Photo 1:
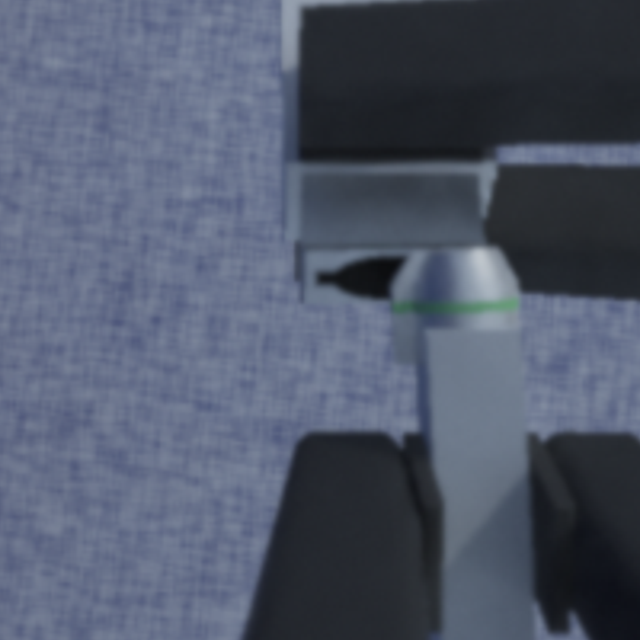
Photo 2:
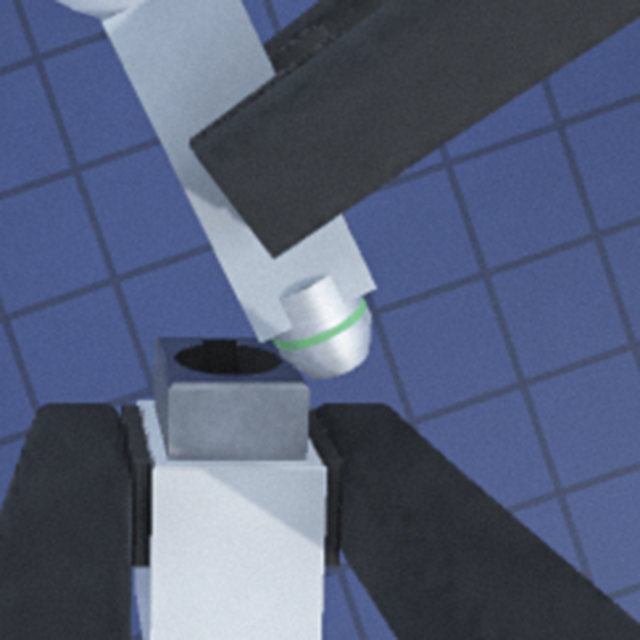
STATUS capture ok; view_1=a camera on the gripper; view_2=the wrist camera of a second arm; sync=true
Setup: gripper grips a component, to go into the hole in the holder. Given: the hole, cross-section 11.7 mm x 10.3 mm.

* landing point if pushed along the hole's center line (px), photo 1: (459, 232)
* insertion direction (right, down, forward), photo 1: [0.01, -0.87, 0.50]

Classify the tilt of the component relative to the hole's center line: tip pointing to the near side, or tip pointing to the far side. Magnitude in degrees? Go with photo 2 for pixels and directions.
7 degrees to the far side
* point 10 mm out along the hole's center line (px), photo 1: (393, 385)
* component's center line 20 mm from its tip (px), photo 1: (472, 491)
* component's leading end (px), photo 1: (460, 249)
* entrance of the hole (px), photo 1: (388, 278)

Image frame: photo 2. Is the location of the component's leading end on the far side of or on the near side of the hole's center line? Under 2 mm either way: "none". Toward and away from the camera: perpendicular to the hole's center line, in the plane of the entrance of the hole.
near side

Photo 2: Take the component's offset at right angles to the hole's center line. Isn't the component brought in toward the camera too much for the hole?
Yes

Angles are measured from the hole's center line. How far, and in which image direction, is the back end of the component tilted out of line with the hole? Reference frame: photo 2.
26° to the left

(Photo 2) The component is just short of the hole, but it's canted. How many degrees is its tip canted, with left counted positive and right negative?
-26°
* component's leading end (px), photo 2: (337, 360)
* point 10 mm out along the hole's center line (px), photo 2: (229, 257)
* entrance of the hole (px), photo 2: (227, 359)
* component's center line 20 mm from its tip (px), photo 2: (246, 171)
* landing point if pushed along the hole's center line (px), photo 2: (337, 376)
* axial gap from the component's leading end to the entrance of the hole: 1.5 mm

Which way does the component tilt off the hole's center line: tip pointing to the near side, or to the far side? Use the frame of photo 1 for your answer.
near side

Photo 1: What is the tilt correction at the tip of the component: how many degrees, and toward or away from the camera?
27° away from the camera

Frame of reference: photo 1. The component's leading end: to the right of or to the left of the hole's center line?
right

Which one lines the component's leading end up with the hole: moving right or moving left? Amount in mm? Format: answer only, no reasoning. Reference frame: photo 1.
6.3 mm left
